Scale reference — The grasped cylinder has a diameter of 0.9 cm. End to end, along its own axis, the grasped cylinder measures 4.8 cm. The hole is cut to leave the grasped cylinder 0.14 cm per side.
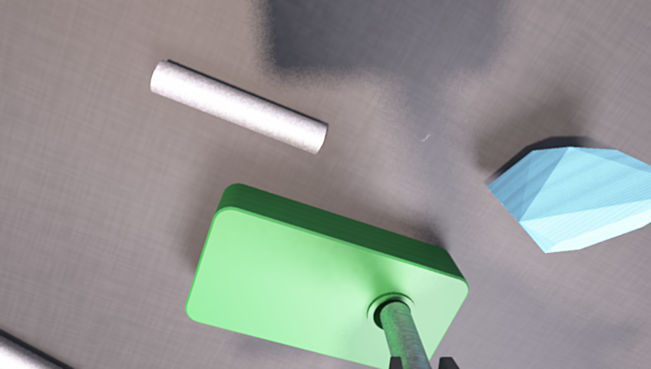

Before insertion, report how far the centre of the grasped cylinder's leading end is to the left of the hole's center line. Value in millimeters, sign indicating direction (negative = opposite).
-1.0
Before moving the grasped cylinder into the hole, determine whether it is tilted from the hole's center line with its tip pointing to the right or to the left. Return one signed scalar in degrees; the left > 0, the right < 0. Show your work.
Tip at x=395, y=315
20 mm back along its center line: x=411, y=365
If it were straight, that would be at x=411, y=365
The difference has a component of 0.0 px to the right
At about 3.95 px/mm, that's 0.0 / 3.95 = 0.0 mm
Its back end leans asin(0.0 / 20) = 0° that way
Answer: 0
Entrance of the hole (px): x=392, y=315
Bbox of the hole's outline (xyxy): [372, 299, 411, 330]
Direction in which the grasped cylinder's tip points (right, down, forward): [-0.06, -0.37, 0.93]
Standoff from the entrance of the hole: 3.7 mm
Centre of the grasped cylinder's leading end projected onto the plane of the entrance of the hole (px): x=392, y=307
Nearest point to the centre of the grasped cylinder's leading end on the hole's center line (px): x=394, y=323
